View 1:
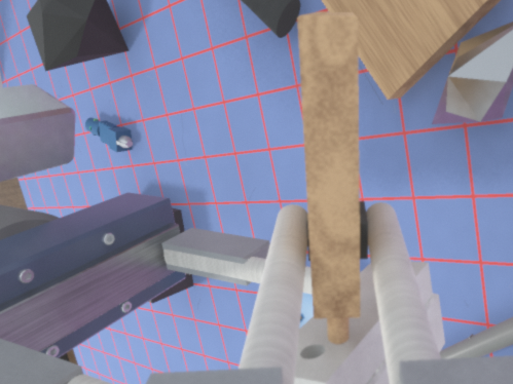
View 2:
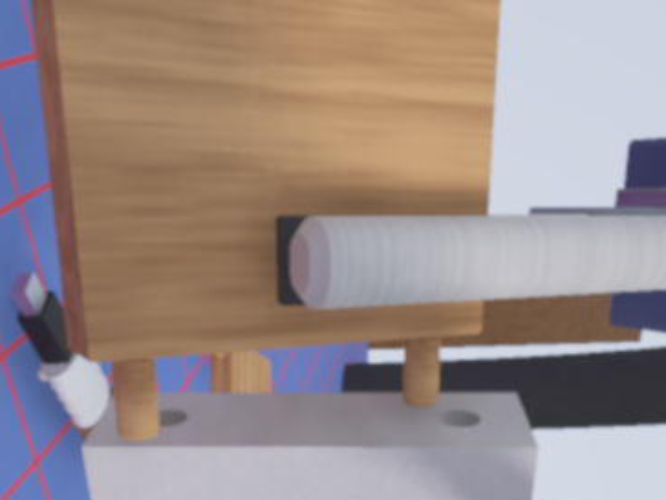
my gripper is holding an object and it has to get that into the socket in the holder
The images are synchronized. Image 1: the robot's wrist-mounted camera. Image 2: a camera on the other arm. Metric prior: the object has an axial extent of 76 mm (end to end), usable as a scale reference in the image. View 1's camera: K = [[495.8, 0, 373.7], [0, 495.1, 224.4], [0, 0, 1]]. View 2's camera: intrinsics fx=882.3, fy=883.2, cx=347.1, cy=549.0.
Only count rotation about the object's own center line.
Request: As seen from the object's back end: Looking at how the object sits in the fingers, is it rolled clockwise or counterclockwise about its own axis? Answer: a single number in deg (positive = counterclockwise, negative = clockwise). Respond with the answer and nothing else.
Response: -2
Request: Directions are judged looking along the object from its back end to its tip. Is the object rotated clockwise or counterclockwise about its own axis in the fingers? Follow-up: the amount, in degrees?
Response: 2° clockwise
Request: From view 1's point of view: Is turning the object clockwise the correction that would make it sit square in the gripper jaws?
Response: no
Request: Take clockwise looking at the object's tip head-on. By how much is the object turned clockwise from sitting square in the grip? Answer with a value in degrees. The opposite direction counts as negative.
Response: -2
